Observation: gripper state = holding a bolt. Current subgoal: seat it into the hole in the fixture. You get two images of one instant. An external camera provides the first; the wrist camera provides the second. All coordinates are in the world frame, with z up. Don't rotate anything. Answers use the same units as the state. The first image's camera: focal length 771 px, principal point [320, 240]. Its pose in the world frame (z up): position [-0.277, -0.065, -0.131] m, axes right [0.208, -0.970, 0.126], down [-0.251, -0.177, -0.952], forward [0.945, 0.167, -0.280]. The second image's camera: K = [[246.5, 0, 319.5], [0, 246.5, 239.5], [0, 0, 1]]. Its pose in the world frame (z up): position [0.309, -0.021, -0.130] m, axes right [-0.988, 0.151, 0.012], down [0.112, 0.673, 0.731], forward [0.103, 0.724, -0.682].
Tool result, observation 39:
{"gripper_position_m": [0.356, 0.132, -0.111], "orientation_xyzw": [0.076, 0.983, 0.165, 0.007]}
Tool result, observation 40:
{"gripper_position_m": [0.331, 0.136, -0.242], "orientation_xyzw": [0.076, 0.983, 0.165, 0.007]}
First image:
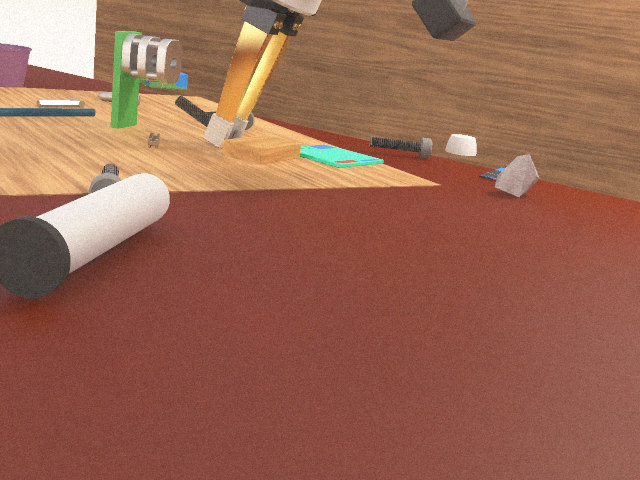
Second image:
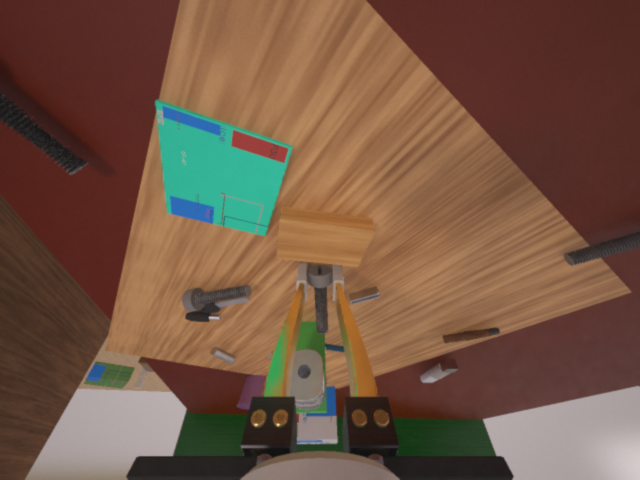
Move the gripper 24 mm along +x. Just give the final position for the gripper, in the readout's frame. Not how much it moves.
[0.355, 0.136, -0.242]

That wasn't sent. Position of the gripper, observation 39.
[0.356, 0.132, -0.111]
